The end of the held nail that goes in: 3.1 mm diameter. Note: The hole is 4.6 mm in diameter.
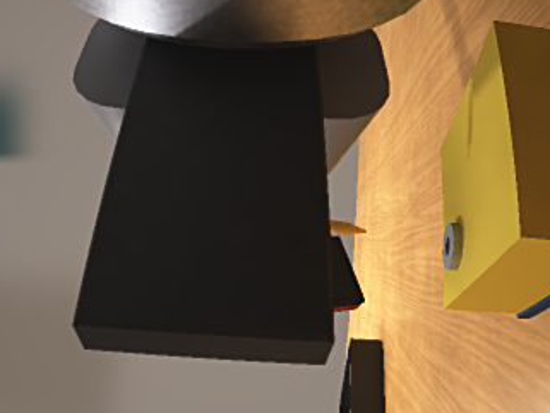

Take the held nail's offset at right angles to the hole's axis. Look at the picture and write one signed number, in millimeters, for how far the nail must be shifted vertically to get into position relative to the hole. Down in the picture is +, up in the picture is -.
+2.1 mm
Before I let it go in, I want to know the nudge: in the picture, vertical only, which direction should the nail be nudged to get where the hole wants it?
Down
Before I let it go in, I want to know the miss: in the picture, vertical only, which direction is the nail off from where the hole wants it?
Up
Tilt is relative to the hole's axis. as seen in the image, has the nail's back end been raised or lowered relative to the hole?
it's been raised.
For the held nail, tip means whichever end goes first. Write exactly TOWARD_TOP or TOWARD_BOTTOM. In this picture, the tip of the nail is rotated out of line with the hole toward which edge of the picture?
TOWARD_BOTTOM
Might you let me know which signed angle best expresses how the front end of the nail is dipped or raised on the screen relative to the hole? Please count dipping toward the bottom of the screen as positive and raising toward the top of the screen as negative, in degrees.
+5°
